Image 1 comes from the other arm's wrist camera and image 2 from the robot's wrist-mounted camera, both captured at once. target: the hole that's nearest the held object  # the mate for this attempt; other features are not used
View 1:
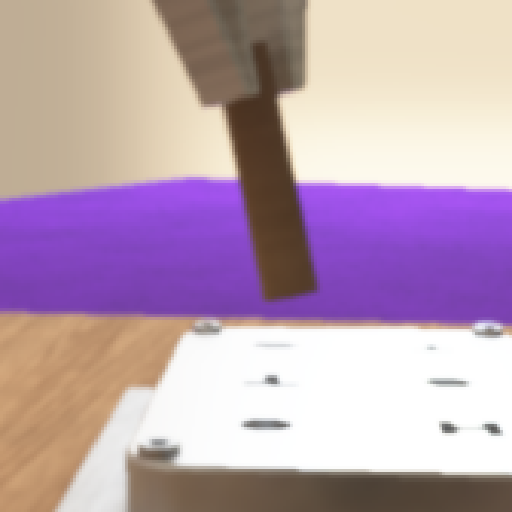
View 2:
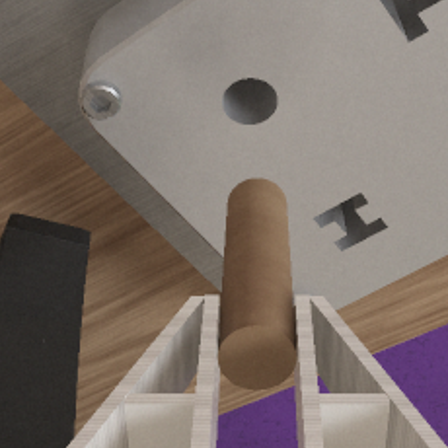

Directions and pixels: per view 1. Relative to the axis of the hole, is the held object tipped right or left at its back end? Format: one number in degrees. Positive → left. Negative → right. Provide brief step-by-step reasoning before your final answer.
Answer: Tip at (291, 296)
30 mm back along its center line: (250, 101)
If it were straight, that would be at (292, 96)
The difference has a component of 42.8 px left
At about 6.71 px/mm, that's 42.8 / 6.71 = 6.4 mm
Its back end leans asin(6.4 / 30) = 12° that way, so its tip points right
Answer: 12

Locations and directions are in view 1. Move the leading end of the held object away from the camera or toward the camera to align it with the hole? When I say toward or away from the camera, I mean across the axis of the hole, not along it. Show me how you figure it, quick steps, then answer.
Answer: View 1: tip at (291, 296), hole at (266, 424)
View 2: tip at (257, 205), hole at (250, 101)
Let g be the gap along the axis, d the offset away from view 1's camera, and s the offset to the right in view 1
s ≈ 3.7 mm
In view 1 it looks 19.4 mm out along the axis: 0.97 g + 0.25 d = 19.4
In view 2 it looks -0.1 mm across the axis (right is positive): 0.85 d + 0.53 s = -0.1
Solving: g = 20.6 mm, d = -2.4 mm
Answer: away

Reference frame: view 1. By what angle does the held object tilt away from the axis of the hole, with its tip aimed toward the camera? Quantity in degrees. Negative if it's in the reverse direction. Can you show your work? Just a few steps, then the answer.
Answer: If it were straight, the held object would be seen about 81° from end-on
It's seen about 86° from end-on
Its back end leans 86 - 81 = 5° away from the camera, so its tip points toward the camera
Answer: 5
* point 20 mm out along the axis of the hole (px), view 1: (267, 298)
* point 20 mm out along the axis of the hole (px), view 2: (255, 177)
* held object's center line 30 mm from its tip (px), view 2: (257, 318)
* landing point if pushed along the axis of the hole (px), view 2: (251, 124)
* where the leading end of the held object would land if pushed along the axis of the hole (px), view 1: (290, 428)

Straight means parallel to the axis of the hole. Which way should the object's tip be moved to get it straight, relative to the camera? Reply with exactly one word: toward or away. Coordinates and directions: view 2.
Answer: toward
